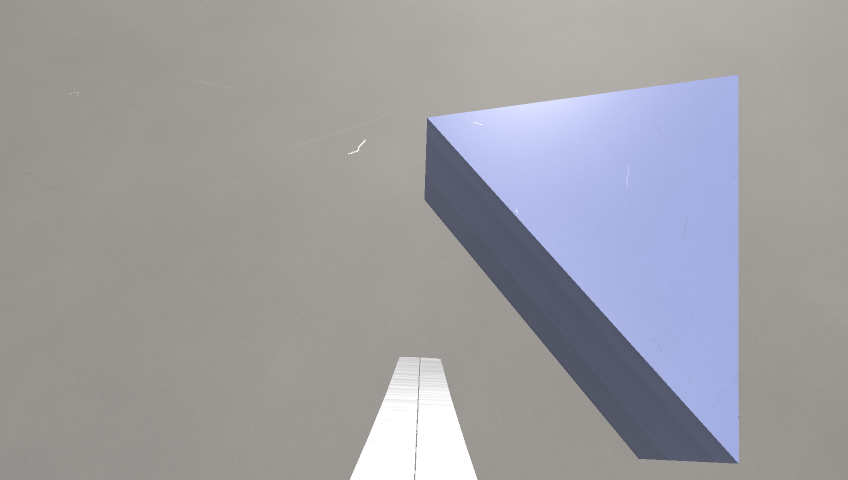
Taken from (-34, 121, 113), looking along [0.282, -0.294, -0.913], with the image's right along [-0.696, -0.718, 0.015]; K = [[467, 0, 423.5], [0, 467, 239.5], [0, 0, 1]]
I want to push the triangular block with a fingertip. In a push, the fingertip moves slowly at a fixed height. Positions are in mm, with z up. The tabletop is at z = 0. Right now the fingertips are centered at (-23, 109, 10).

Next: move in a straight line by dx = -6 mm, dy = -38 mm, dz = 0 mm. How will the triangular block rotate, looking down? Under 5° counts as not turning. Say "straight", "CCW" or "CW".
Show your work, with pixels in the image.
The push goes from (419, 365) to (552, 267).
In the image, it goes mostly right.
The center of mass is at (595, 230). Projected to the push's height, it's at (584, 244).
The push's line passes through the center of mass.
Pushing right, through the center of mass, slides it with almost no turn.
Answer: straight
